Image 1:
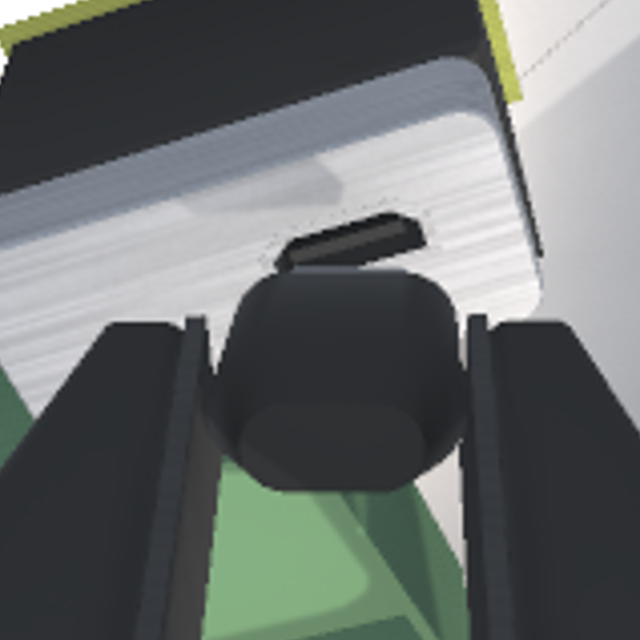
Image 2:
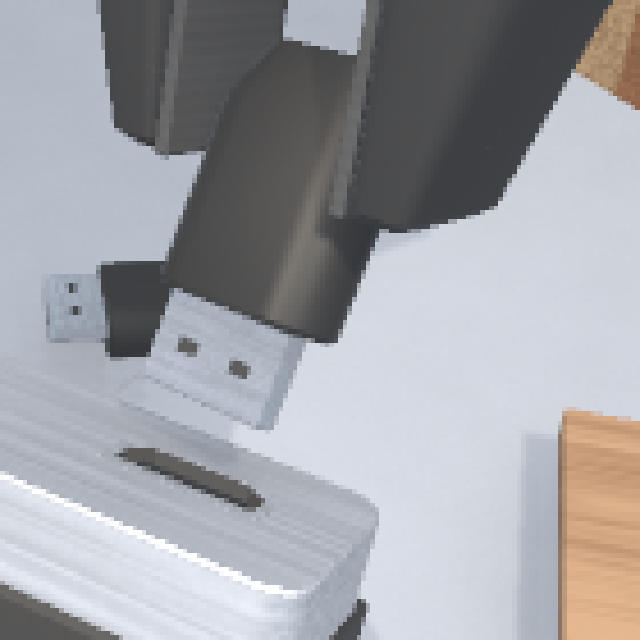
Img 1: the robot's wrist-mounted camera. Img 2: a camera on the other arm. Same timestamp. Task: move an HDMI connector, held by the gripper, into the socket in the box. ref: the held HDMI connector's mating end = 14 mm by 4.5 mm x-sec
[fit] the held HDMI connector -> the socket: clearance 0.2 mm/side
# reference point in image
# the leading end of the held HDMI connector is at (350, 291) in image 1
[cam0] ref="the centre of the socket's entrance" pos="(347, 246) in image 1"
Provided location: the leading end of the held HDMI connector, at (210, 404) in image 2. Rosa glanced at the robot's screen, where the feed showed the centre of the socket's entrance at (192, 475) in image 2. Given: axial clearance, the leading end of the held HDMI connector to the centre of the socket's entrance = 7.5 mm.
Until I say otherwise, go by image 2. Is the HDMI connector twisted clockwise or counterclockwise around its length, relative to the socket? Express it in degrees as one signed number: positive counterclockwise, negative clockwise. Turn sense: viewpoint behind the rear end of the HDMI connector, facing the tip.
-17
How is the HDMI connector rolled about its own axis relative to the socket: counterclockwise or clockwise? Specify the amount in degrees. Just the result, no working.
clockwise, 17°
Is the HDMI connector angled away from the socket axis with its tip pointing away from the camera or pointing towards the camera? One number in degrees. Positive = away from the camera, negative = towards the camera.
-15
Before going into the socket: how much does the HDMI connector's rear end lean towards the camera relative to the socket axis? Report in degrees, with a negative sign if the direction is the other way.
-15
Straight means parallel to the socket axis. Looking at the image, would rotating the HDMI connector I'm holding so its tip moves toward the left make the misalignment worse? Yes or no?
Yes
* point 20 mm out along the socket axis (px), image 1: (352, 378)
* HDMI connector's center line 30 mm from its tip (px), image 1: (334, 429)
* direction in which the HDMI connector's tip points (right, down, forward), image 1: [0.04, -0.41, 0.91]
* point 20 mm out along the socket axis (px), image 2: (240, 277)
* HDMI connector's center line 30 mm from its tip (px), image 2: (326, 92)
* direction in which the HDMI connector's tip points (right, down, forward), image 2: [-0.34, 0.93, 0.12]
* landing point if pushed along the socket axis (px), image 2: (193, 476)
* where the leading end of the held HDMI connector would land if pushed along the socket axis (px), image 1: (348, 246)
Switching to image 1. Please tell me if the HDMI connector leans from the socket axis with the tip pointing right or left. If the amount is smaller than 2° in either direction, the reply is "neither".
right
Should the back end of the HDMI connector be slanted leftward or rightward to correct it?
It should be slanted rightward.
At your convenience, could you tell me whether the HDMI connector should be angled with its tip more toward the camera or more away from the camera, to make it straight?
Toward
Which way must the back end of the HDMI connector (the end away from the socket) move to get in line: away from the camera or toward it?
Away from the camera
